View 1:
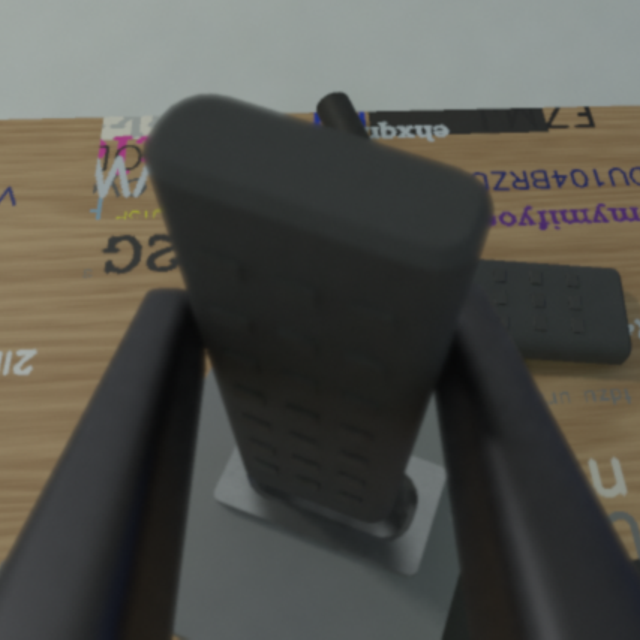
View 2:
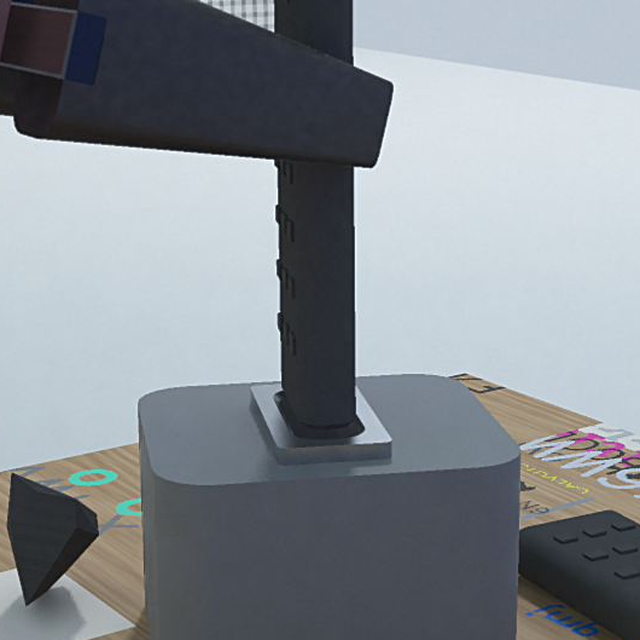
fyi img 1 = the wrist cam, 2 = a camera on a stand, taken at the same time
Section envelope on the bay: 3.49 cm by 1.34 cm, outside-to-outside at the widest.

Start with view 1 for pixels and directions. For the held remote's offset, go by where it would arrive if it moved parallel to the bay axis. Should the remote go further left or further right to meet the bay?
right

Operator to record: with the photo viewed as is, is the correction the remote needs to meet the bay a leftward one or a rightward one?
Rightward

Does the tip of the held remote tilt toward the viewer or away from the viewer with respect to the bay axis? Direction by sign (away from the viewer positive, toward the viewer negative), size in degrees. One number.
0

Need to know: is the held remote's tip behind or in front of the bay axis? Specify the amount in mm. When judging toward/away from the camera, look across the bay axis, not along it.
Behind, 1.5 mm

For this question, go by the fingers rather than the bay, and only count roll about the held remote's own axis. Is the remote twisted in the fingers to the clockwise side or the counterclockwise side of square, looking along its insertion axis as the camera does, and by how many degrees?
the clockwise side, 23 degrees

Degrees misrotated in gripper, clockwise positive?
+23°

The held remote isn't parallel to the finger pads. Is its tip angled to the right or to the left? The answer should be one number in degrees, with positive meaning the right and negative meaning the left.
0

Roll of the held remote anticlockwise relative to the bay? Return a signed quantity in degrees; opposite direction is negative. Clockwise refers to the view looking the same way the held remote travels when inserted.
0
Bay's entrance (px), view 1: [332, 483]
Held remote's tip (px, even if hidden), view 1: [320, 475]
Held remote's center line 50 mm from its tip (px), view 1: [319, 384]
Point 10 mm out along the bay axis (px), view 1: [332, 469]
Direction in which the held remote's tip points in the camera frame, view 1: [-0.05, 0.52, 0.85]
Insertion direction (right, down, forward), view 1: [-0.05, 0.52, 0.85]
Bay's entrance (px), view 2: [317, 412]
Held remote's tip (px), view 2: [317, 407]
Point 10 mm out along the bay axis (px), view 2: [317, 367]
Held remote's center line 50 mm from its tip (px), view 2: [314, 179]
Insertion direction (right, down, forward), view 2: [0.01, 0.96, 0.27]
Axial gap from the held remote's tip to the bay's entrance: 0.2 mm
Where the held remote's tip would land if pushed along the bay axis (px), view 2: [317, 408]
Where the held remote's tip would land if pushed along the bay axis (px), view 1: [320, 476]

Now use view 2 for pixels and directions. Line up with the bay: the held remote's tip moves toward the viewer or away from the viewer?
Toward

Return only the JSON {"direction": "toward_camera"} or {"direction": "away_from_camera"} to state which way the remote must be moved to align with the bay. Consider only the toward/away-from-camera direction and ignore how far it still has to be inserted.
{"direction": "toward_camera"}
